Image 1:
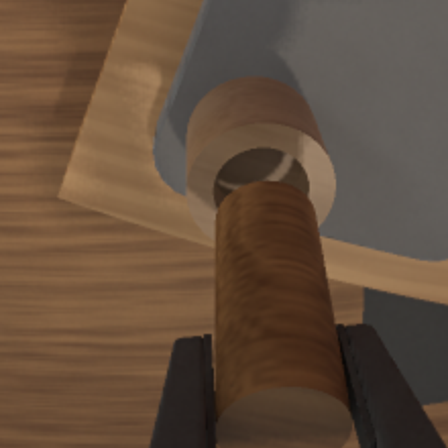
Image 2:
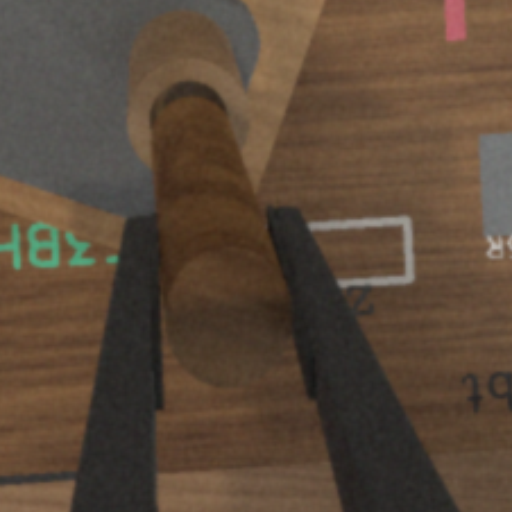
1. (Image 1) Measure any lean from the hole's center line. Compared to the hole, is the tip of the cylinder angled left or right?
Right.
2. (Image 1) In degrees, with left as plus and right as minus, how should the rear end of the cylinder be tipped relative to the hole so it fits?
-3°
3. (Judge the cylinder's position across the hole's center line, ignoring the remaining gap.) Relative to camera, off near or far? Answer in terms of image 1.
Far
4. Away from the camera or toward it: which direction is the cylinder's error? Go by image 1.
Away from the camera.
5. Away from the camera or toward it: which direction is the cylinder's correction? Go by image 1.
Toward the camera.
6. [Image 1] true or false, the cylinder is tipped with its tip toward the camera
true
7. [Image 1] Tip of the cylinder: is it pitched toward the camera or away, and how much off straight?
Toward, 7°
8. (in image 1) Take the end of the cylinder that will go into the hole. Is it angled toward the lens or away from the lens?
Toward the lens
